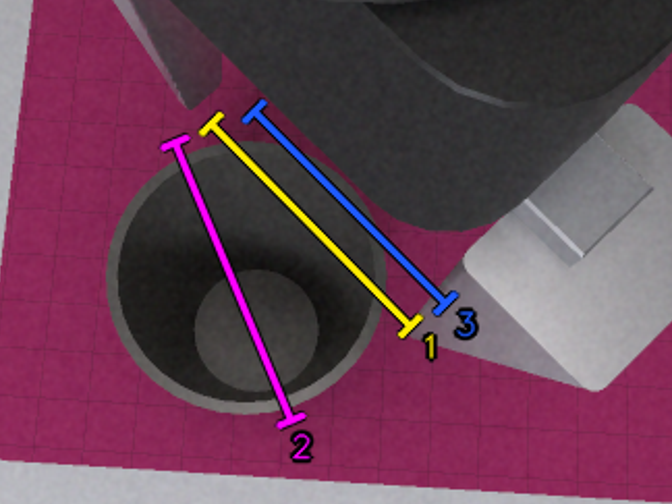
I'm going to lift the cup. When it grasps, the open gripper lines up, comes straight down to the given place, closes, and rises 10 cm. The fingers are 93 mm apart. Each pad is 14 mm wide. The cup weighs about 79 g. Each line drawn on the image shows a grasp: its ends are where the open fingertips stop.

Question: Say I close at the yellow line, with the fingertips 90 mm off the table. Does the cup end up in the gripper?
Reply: No
